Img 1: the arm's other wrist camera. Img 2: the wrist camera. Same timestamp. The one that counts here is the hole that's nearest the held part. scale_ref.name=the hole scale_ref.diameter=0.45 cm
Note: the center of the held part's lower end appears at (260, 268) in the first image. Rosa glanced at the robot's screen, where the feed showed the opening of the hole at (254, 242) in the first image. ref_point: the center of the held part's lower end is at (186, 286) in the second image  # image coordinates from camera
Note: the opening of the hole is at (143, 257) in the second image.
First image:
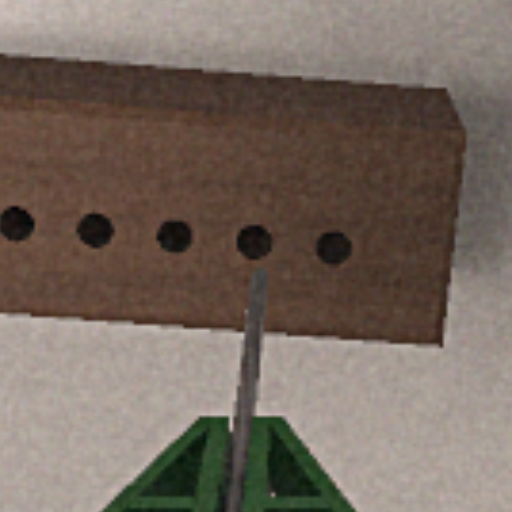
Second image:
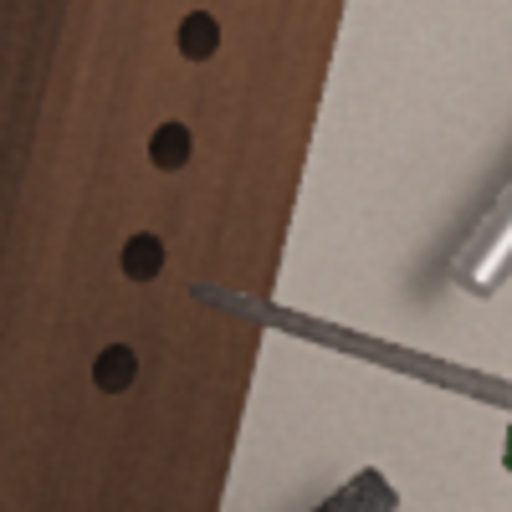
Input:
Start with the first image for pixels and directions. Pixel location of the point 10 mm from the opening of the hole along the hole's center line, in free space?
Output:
(251, 270)
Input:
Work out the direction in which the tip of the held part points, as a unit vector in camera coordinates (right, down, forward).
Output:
[0.01, -0.26, 0.97]
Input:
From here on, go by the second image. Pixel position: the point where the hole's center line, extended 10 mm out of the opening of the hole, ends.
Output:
(207, 279)
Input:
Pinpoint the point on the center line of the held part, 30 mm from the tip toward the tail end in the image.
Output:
(429, 368)
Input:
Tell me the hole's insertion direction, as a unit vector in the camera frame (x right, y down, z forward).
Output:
[-0.51, -0.10, 0.86]
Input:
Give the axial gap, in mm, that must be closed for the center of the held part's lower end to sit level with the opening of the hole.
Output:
7.9 mm
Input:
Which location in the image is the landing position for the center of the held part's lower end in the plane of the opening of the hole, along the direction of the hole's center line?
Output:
(136, 268)
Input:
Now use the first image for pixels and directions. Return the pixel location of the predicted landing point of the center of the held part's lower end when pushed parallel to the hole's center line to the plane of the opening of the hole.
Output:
(262, 245)
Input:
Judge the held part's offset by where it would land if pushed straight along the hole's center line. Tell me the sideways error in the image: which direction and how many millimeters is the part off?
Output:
Right, 1.1 mm
